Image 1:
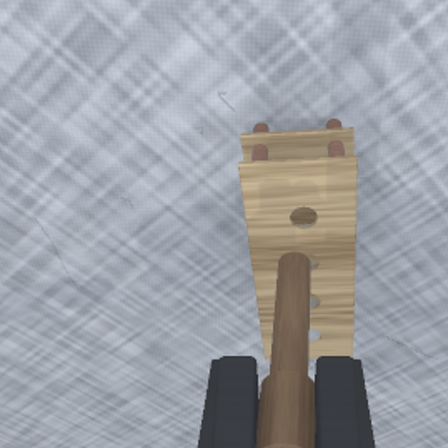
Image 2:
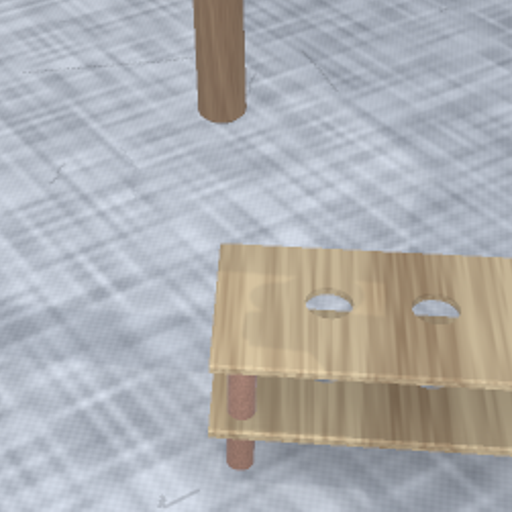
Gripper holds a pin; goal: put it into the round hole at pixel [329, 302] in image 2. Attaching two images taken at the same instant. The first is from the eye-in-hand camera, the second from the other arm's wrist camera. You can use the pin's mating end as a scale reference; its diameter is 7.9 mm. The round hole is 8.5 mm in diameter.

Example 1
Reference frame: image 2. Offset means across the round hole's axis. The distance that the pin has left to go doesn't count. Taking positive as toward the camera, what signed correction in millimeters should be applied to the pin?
-2.2 mm
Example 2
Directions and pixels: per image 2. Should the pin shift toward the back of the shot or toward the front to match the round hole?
Toward the back
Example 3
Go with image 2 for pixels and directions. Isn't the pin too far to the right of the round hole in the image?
No
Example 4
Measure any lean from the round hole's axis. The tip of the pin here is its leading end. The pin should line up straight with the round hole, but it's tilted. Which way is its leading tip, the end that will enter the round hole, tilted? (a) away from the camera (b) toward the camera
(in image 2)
a
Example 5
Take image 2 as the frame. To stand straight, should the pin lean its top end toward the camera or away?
away
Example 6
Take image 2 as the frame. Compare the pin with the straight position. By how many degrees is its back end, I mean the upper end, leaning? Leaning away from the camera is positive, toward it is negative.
-2°
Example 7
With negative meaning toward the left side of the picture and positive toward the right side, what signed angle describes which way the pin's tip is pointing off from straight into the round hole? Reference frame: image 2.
+2°
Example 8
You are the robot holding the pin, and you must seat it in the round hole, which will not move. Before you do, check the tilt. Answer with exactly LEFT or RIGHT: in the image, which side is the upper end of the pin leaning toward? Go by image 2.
LEFT
